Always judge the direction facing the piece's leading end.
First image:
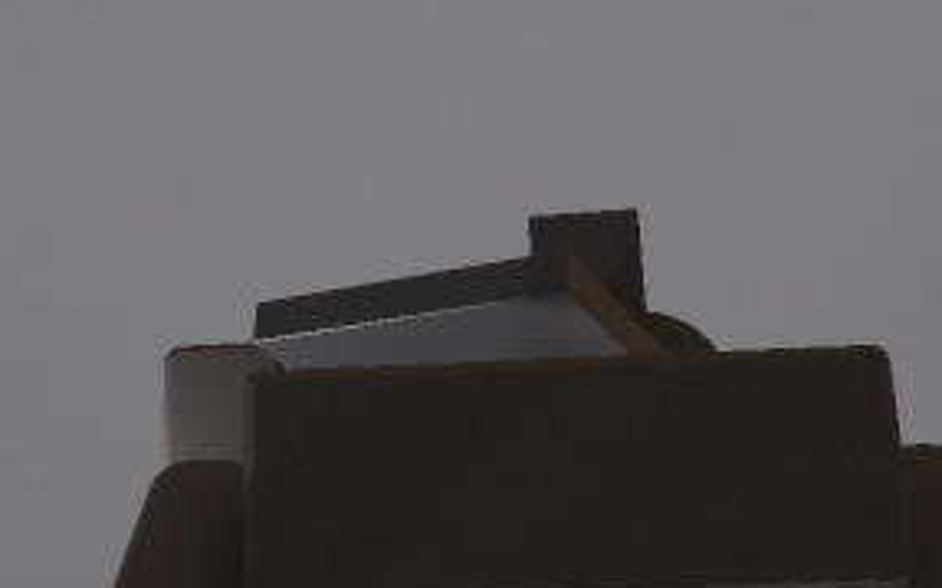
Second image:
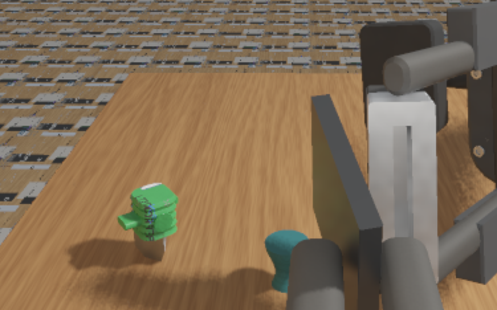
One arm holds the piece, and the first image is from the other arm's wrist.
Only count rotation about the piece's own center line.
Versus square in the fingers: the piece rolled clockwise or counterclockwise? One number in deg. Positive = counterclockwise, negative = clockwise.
1
